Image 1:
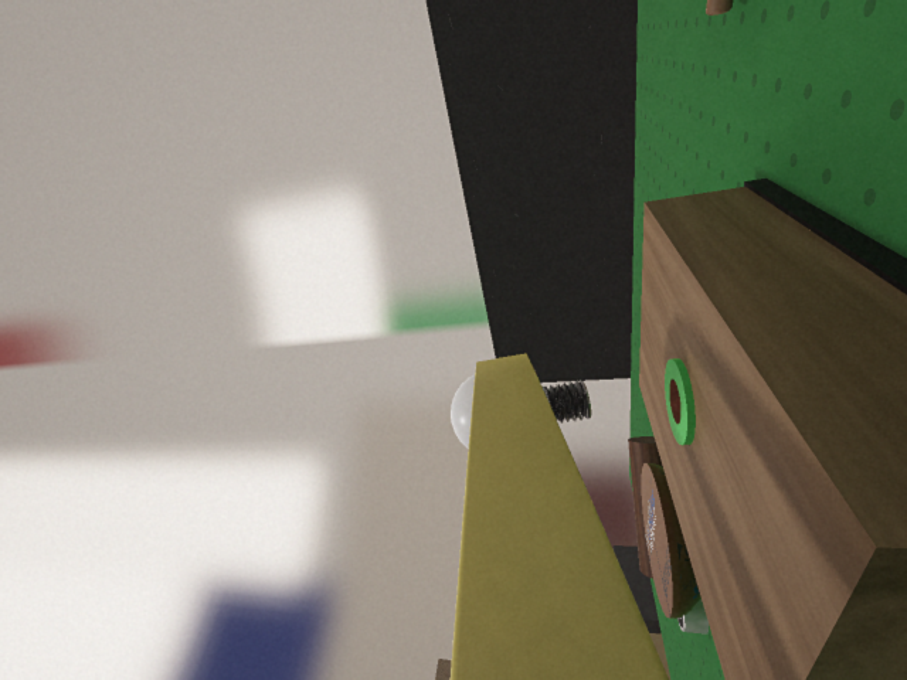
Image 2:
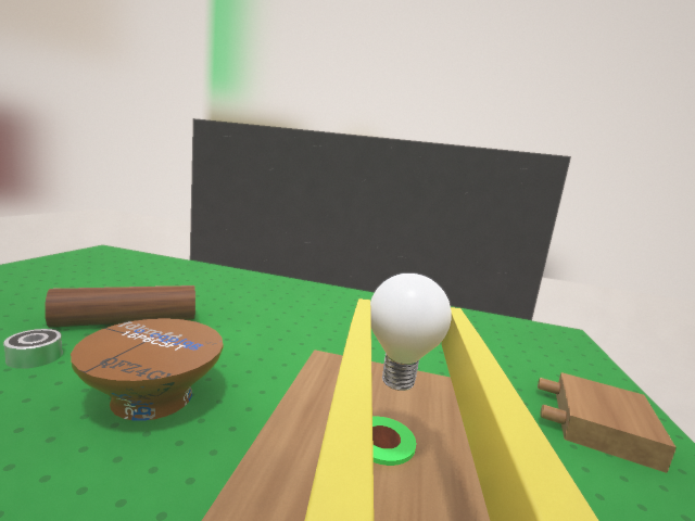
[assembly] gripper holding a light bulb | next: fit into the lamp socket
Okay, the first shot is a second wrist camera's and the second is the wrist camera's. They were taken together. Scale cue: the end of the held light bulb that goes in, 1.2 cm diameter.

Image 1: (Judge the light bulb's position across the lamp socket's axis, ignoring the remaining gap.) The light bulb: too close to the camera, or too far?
Too close
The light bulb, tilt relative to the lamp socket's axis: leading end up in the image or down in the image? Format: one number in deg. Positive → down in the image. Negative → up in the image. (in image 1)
-7
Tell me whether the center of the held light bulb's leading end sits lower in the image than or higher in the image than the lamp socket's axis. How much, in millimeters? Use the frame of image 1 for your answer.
Higher, 2 mm
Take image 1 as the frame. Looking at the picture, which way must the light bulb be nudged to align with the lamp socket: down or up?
Down
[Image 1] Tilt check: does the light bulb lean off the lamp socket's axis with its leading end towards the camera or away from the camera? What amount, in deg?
Away, 8°
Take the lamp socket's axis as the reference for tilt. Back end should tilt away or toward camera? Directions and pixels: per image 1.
away
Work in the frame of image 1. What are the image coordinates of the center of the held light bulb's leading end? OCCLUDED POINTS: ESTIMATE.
[586, 399]
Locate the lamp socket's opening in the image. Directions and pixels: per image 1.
[674, 401]
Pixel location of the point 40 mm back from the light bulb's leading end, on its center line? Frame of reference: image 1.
[454, 419]
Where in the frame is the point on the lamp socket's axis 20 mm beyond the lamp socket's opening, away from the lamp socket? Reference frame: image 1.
[600, 404]
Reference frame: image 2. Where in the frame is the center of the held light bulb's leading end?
[398, 380]
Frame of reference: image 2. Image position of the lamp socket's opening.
[383, 436]
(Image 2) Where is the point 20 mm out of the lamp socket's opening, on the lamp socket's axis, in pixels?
[391, 388]
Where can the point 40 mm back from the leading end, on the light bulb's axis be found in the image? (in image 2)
[414, 280]
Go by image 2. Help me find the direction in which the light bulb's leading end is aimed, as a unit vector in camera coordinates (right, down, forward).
[-0.08, 0.92, 0.39]
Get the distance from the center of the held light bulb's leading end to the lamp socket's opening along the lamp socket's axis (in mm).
24 mm
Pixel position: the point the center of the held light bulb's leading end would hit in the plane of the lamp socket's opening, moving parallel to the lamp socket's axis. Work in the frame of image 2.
[389, 437]
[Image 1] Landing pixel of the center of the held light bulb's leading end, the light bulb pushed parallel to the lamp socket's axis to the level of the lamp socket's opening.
[675, 395]
